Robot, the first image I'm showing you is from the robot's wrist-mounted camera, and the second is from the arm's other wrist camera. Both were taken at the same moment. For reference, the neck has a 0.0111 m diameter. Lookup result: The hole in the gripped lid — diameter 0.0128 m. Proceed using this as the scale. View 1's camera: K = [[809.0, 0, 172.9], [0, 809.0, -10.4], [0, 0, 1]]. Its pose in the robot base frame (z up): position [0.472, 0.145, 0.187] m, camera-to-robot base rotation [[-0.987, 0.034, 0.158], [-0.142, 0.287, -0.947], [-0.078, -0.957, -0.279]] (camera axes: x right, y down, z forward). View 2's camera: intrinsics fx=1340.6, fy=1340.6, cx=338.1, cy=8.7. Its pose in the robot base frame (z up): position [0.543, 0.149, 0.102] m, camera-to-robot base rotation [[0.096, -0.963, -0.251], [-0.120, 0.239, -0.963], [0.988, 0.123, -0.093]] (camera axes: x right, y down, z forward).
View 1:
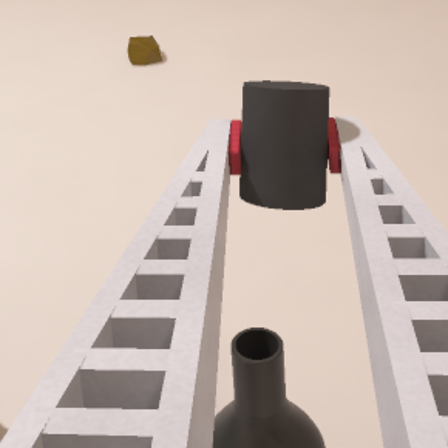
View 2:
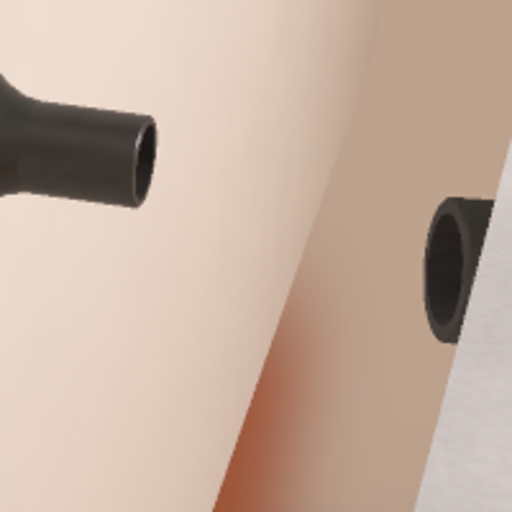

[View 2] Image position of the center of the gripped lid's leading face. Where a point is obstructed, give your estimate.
(444, 269)

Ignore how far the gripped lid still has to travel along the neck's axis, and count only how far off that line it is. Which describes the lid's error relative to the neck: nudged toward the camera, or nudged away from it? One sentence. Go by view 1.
It's nudged toward the camera.

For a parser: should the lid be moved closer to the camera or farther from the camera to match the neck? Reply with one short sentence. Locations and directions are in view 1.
It should be moved farther from the camera.

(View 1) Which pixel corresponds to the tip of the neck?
(257, 344)

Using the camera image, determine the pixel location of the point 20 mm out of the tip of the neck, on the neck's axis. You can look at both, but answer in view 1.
(252, 262)

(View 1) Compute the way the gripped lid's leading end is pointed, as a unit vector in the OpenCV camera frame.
[-0.04, 1.00, -0.02]

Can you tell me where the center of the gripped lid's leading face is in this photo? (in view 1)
(282, 199)

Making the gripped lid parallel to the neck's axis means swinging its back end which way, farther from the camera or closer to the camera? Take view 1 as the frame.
Closer

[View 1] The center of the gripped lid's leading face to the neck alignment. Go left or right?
Left

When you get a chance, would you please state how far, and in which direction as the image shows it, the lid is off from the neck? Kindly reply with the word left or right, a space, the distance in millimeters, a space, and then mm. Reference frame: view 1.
right 6.5 mm

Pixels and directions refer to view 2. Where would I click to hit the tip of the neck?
(145, 162)

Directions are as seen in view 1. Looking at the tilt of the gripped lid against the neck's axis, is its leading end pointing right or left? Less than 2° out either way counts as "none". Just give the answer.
Left

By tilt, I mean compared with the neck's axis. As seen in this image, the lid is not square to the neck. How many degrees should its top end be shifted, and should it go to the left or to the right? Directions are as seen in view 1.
5 degrees, to the left

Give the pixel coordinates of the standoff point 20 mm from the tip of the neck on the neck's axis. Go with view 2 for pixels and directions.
(312, 184)

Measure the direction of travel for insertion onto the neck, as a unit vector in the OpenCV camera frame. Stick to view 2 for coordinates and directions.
[-0.99, -0.12, 0.09]

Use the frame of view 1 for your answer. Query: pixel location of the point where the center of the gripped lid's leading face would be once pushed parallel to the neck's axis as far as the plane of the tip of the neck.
(289, 356)

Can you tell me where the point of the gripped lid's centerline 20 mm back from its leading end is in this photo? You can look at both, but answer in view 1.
(285, 95)

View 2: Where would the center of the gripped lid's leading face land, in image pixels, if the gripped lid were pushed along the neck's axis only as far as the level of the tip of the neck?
(134, 225)
